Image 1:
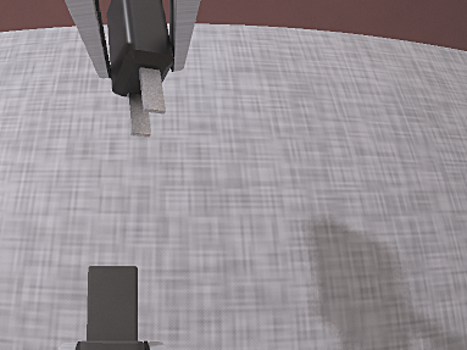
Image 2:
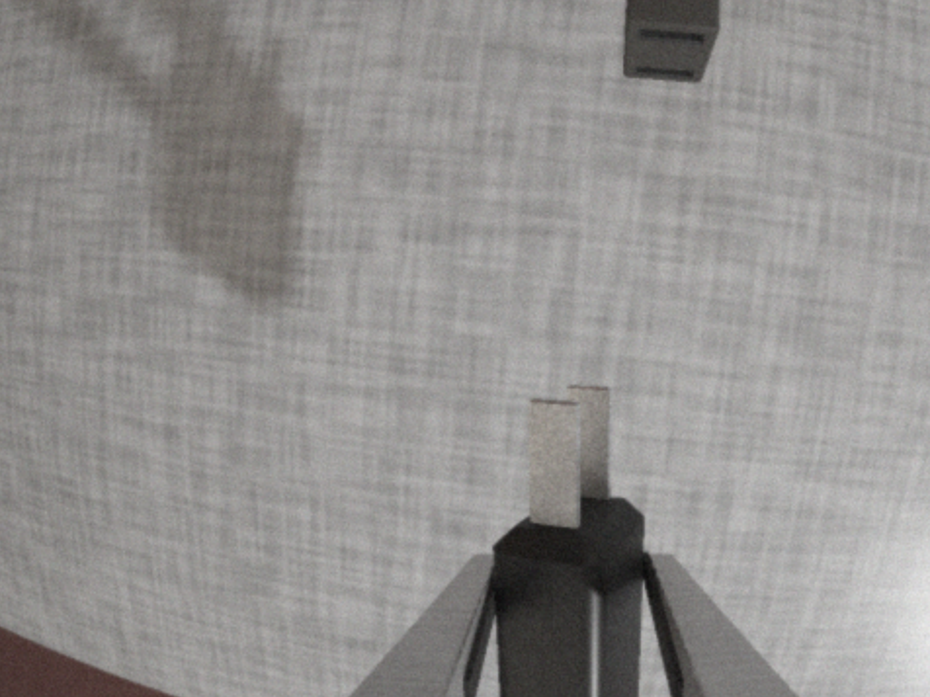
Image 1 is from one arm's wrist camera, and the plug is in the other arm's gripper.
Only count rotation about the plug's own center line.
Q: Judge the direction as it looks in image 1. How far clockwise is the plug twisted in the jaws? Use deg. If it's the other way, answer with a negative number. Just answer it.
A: 21
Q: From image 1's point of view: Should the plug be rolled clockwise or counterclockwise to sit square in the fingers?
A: counterclockwise
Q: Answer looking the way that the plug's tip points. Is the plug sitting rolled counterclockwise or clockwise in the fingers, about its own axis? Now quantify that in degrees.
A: counterclockwise, 21°
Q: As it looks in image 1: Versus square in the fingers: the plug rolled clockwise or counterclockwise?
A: clockwise
